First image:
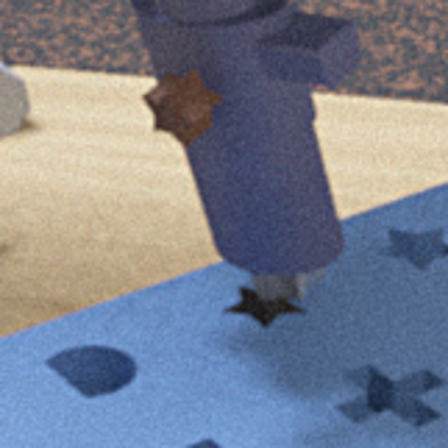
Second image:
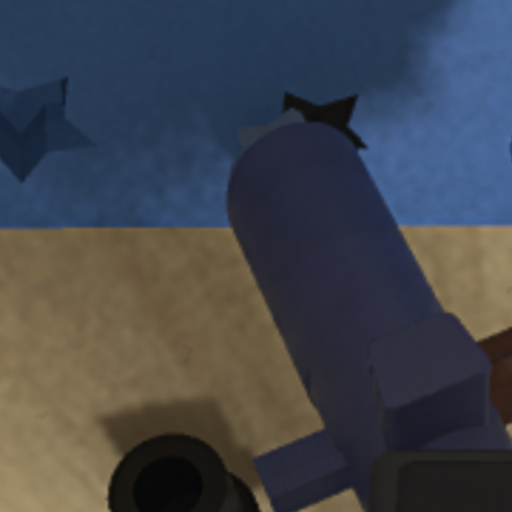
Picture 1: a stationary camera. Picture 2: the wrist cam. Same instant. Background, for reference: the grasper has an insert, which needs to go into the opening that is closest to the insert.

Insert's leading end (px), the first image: (291, 285)
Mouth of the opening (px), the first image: (264, 304)
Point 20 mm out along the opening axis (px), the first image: (260, 156)
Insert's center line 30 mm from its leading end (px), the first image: (228, 70)
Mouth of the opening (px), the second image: (314, 132)
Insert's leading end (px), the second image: (270, 141)
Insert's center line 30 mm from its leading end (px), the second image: (408, 419)
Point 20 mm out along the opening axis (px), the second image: (356, 299)
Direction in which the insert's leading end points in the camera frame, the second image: [-0.44, -0.77, 0.46]
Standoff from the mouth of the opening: 1.3 mm
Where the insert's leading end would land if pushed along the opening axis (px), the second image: (268, 132)
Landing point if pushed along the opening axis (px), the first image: (291, 294)

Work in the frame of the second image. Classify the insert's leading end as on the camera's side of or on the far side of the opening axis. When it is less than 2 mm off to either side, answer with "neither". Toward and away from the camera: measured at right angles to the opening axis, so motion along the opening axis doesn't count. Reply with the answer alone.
neither

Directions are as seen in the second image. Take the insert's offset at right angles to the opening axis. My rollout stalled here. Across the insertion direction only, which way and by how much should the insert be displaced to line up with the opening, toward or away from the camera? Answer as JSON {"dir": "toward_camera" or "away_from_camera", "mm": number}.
{"dir": "away_from_camera", "mm": 1.1}

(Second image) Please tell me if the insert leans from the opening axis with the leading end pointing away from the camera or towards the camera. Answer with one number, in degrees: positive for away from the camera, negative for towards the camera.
-7.8

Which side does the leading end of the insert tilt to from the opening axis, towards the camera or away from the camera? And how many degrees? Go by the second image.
Towards, 7.8°

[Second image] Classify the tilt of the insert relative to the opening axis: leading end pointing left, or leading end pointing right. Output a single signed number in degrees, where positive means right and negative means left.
-10.9

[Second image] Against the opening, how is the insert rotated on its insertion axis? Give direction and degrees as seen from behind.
Anticlockwise 16.8°

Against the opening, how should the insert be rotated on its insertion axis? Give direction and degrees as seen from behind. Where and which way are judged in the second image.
Clockwise 16.8°

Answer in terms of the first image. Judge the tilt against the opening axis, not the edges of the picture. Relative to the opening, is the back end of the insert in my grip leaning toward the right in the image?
No

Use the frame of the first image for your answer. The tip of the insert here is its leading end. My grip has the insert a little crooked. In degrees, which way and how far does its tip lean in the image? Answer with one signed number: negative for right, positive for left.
-12.8°

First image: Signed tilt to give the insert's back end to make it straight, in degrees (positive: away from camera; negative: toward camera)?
+4.1°
